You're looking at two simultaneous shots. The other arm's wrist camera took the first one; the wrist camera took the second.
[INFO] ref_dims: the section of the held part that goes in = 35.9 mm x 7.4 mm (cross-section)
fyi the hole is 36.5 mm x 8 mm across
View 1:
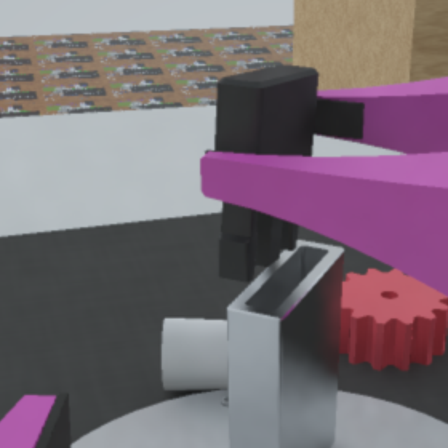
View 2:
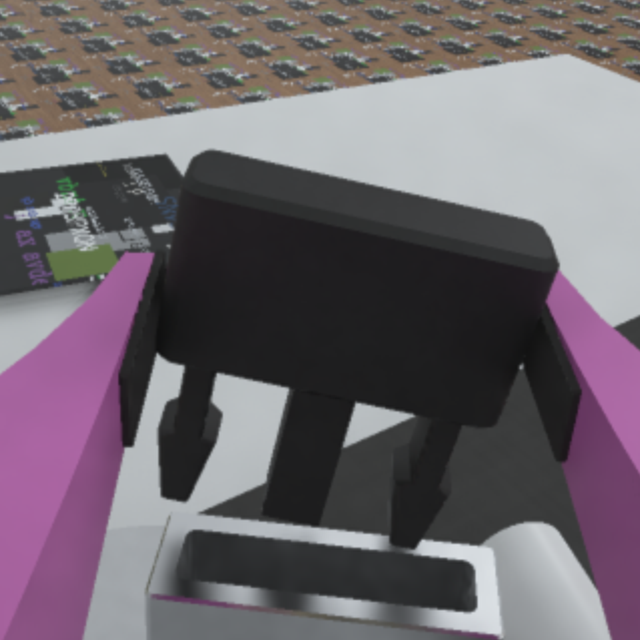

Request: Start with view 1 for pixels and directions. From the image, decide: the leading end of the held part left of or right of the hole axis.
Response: left
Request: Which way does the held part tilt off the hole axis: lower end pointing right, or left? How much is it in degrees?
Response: left, 3.3°
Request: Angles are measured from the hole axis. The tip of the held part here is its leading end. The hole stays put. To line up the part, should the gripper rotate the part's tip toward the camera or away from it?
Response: Rotate the tip 8.3° away from the camera.
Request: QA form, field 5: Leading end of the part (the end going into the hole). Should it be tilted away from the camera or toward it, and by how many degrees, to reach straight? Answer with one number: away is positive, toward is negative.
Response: 8.3°
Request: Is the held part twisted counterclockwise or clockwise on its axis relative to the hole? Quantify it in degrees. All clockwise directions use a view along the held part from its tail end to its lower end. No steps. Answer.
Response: counterclockwise, 1.9°
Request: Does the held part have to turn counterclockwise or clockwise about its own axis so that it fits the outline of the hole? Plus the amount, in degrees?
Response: clockwise, 1.9°
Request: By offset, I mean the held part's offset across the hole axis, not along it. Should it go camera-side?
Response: No.
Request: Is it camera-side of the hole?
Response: Yes.
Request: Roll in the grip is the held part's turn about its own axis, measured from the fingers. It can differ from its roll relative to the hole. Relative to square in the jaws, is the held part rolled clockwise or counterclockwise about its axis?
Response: clockwise
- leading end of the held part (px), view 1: [259, 261]
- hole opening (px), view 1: [289, 275]
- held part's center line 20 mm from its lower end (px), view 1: [265, 177]
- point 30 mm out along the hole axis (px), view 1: [291, 156]
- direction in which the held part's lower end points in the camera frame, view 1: [-0.07, 0.93, 0.37]
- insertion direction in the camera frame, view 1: [-0.02, 0.87, 0.50]
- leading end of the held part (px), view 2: [291, 502]
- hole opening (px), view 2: [327, 569]
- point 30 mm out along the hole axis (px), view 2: [345, 370]
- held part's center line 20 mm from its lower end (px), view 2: [326, 377]
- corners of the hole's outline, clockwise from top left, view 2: [187, 528], [474, 561], [478, 614], [173, 578]
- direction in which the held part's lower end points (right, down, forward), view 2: [-0.21, 0.87, 0.45]
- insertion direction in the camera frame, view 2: [-0.06, 0.89, 0.45]
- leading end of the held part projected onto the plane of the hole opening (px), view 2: [289, 530]
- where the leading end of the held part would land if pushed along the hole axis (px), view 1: [259, 280]
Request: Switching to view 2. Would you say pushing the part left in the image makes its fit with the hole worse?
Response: Yes
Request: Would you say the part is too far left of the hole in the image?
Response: Yes
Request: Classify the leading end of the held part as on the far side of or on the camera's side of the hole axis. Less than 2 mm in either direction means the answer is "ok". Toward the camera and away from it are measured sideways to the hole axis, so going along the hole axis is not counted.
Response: far side
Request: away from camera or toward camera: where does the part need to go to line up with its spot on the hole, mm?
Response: toward camera, 5.7 mm
